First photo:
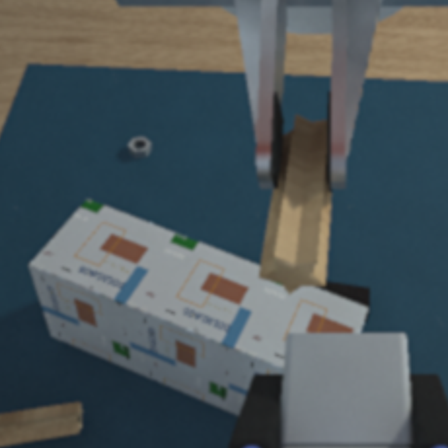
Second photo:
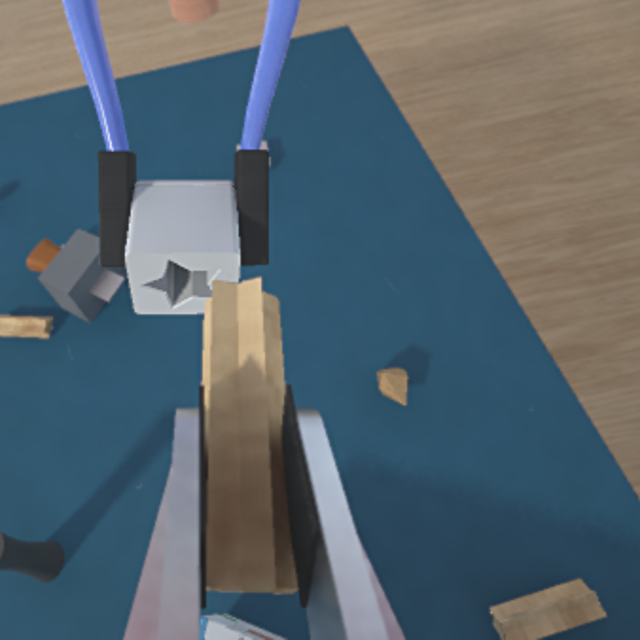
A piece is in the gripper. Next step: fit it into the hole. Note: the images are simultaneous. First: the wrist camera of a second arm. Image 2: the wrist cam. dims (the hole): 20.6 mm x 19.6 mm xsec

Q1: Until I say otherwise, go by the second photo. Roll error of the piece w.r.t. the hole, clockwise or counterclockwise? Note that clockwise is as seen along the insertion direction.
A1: counterclockwise
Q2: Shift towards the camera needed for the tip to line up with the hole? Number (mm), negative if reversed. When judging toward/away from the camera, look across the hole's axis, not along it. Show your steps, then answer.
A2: The second photo: tip at (239, 292), hole at (184, 285)
The first photo: tip at (292, 277), hole at (346, 355)
Let g be the gap along the axis, d the offset away from the second photo's camera, and s the offset to the right in the second photo
s ≈ 13.1 mm
In the second photo it looks 1.2 mm out along the axis: 0.82 g + 0.57 d - 0.03 s = 1.2
In the first photo it looks 17.4 mm out along the axis: 0.93 g - 0.36 d + 0.01 s = 17.4
Solving: g = 12.6 mm, d = -15.4 mm
So: -15.4
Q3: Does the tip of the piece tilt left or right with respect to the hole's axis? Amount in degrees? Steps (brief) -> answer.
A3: Tip at (239, 292)
50 mm back along its center line: (245, 580)
If it were straight, that would be at (259, 576)
The difference has a component of 12.8 px left
At about 6.59 px/mm, that's 12.8 / 6.59 = 1.9 mm
Its rear end leans asin(1.9 / 50) = 2° that way, so its tip points right
So: right, 2 degrees
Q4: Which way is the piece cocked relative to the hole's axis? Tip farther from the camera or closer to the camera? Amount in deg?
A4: closer, 6 degrees
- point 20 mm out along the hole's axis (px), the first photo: (346, 280)
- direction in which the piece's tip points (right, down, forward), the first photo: [-0.04, 0.66, -0.75]
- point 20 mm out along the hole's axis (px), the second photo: (182, 358)
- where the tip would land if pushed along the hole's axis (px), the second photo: (236, 247)
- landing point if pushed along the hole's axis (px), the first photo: (289, 328)
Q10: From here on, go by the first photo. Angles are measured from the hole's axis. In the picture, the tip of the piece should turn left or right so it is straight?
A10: right
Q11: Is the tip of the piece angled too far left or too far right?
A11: Too far left
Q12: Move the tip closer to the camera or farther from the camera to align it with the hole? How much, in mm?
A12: farther, 15.0 mm
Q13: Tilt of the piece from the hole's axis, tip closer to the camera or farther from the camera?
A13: closer
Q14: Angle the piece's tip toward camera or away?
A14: away
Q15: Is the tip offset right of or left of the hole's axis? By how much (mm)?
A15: left, 13.6 mm
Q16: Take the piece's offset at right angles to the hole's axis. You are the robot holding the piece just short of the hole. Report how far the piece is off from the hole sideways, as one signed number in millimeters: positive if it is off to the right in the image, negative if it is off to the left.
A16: -13.6 mm
